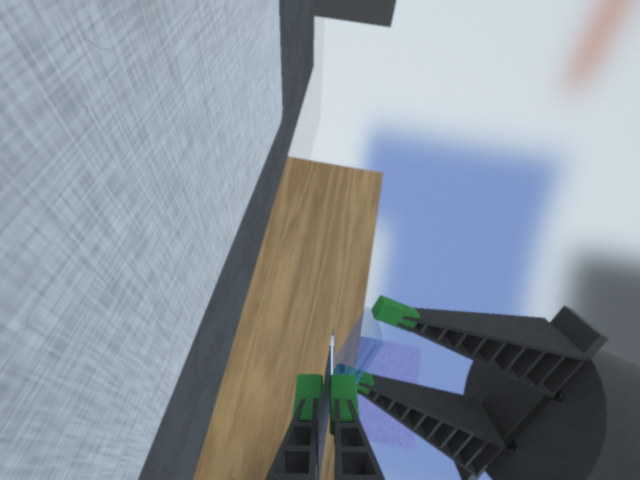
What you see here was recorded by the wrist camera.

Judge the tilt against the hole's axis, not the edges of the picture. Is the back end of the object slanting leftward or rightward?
It slants leftward.
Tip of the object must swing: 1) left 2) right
1
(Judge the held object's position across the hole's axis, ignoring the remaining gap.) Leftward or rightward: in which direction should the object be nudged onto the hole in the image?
Rightward
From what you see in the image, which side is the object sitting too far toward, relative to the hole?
The left
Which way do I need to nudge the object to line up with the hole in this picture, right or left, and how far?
Right, 9.7 mm
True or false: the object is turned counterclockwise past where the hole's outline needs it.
True
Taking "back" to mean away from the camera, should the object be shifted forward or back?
back
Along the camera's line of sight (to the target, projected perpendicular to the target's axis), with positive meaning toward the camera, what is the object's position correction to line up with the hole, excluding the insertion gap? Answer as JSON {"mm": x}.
{"mm": -8.3}
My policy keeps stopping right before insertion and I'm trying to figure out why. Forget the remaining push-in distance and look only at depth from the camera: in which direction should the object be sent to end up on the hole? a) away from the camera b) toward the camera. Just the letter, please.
a
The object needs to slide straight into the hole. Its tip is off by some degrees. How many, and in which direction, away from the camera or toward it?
2 degrees, away from the camera.
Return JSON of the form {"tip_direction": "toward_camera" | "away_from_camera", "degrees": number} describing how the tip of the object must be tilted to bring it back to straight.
{"tip_direction": "toward_camera", "degrees": 2}
